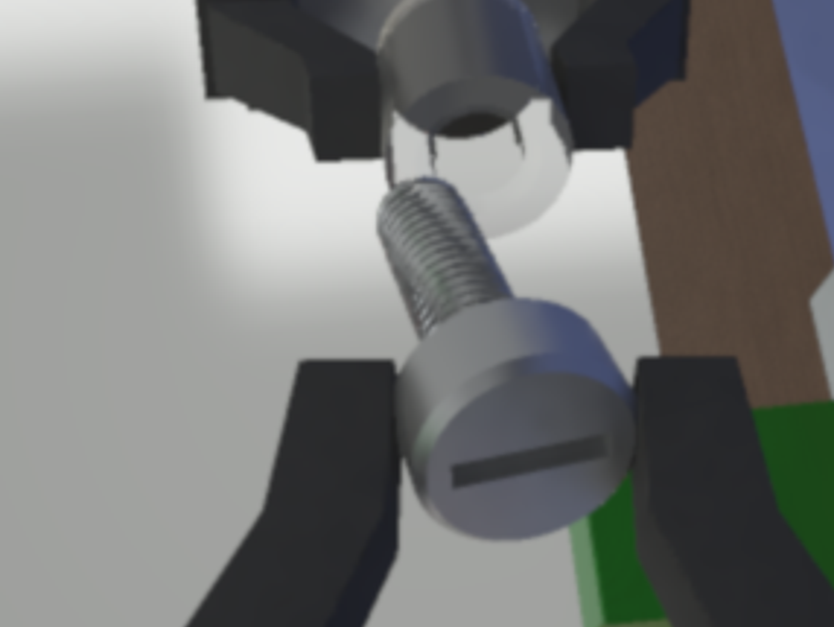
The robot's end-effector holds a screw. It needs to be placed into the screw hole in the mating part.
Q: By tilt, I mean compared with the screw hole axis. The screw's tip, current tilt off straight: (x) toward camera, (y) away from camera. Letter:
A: y
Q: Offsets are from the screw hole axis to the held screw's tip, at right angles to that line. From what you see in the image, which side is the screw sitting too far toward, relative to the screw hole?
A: The left
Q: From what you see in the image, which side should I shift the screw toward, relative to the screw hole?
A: The right
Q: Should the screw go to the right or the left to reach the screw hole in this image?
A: The right
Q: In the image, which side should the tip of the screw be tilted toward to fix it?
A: Right
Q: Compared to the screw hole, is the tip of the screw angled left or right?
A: Left.
